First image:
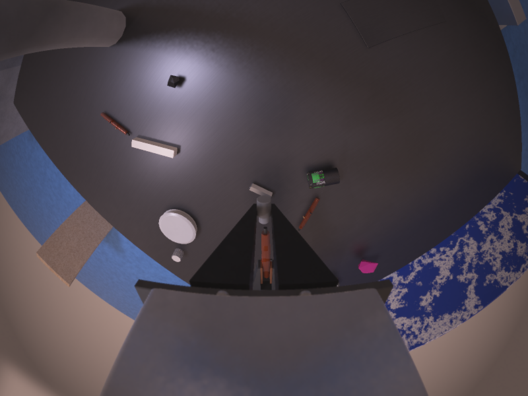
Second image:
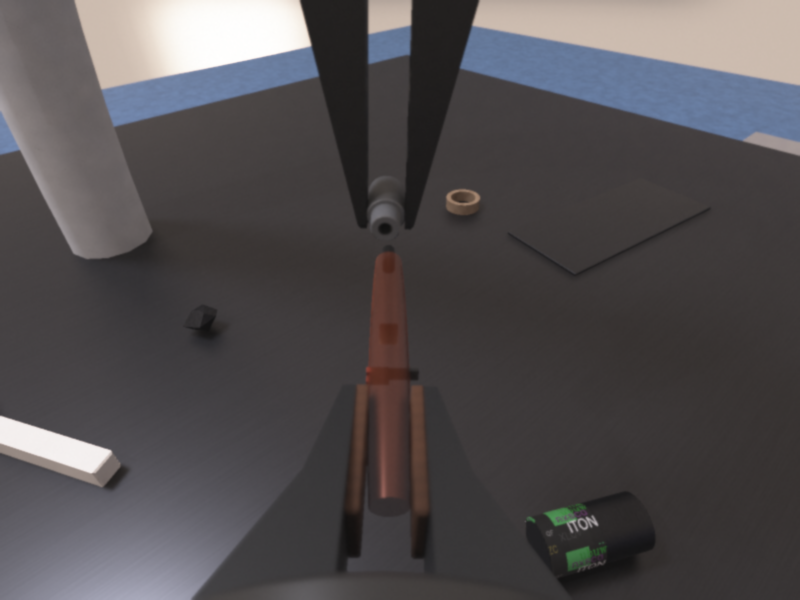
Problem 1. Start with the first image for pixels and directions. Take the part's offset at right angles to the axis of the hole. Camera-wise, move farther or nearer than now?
Nearer
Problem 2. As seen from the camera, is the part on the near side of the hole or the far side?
far
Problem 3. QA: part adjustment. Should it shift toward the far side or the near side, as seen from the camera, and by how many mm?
Near side, 1.3 mm
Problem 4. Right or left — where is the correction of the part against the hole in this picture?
Left
